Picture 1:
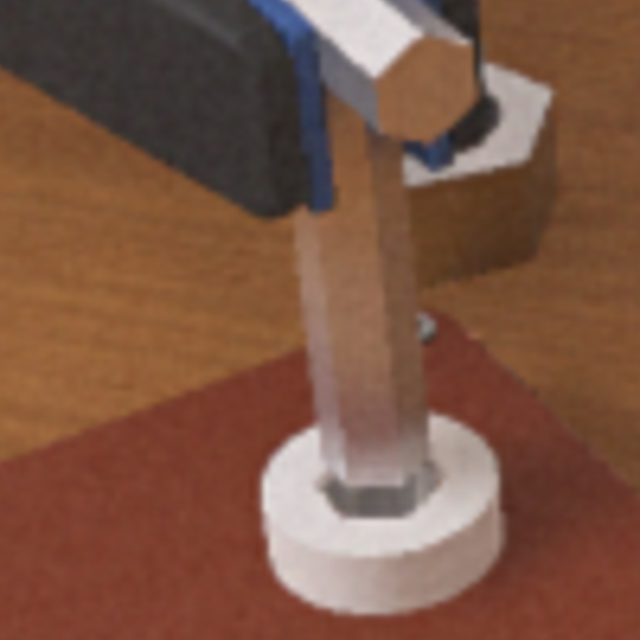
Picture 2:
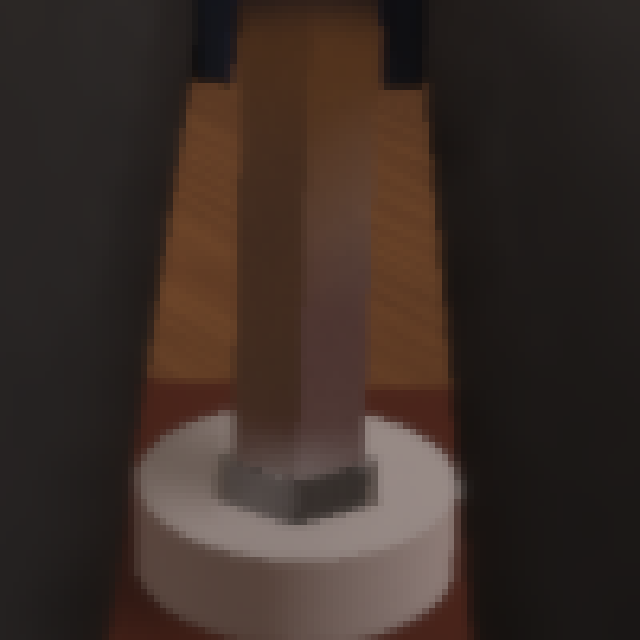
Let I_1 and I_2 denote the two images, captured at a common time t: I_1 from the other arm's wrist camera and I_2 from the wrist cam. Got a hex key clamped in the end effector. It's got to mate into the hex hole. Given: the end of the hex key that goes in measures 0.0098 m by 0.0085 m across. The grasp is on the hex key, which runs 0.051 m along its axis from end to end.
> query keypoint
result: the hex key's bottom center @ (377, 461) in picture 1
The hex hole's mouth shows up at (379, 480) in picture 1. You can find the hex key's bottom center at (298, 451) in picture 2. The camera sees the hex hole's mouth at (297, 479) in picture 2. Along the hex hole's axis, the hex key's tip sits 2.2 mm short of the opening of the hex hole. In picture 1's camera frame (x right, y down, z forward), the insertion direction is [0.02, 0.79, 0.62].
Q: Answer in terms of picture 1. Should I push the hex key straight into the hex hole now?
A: Yes. It's lined up and straight, so push it straight in.
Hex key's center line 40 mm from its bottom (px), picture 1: (334, 73)
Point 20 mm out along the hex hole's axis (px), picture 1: (358, 297)
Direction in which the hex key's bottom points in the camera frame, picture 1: [0.01, 0.78, 0.62]
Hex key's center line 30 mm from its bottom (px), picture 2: (309, 41)
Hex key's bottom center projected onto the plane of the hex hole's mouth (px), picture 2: (297, 479)
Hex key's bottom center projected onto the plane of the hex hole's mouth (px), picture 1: (379, 481)
